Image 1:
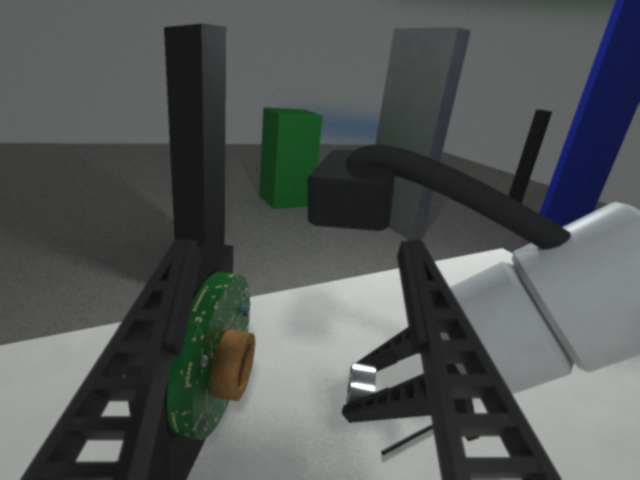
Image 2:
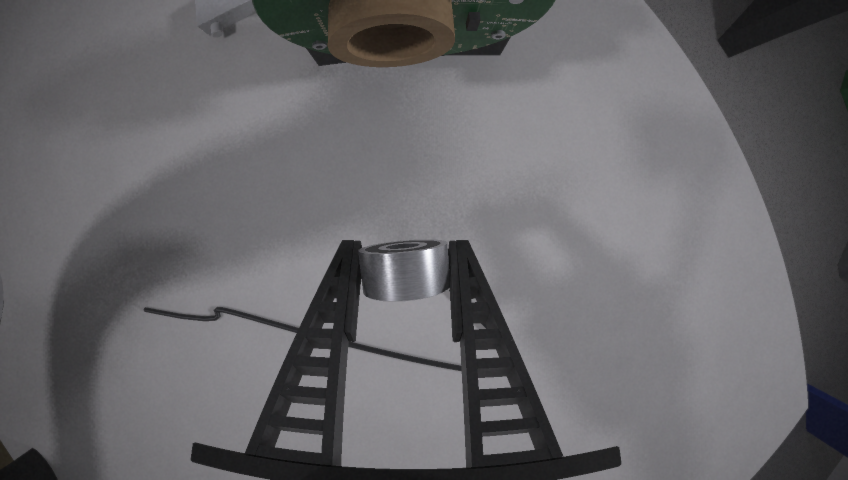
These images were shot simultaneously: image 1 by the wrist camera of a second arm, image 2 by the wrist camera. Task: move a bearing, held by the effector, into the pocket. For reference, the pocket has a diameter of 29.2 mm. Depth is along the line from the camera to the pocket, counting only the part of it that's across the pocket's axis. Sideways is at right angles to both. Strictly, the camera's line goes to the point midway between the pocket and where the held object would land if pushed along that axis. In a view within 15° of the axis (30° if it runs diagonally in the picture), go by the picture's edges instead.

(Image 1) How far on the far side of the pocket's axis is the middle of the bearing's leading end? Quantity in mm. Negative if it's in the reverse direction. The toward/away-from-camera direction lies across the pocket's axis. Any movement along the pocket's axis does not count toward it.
-0.1
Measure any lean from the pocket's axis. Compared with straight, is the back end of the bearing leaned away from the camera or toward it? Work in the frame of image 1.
Away from the camera
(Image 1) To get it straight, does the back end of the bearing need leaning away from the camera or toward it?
Toward the camera
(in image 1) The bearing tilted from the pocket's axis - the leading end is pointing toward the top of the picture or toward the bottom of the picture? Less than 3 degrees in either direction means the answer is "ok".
ok
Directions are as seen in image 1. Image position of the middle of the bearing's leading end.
(349, 385)
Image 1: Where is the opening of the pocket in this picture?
(245, 366)
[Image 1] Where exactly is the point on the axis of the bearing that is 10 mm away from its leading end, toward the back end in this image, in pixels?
(364, 388)
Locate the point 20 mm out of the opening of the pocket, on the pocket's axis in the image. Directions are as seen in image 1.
(275, 372)
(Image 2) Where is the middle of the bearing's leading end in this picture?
(402, 245)
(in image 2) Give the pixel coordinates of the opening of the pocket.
(391, 44)
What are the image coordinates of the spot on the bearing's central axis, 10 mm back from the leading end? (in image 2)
(405, 276)
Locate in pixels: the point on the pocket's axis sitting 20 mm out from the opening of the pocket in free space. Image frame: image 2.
(394, 98)
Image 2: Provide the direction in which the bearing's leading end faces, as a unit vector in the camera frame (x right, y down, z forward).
[-0.08, -0.99, -0.13]
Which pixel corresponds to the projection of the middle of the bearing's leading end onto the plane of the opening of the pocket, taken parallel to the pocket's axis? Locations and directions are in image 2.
(391, 44)
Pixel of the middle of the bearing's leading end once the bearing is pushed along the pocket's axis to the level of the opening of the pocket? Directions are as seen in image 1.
(245, 366)
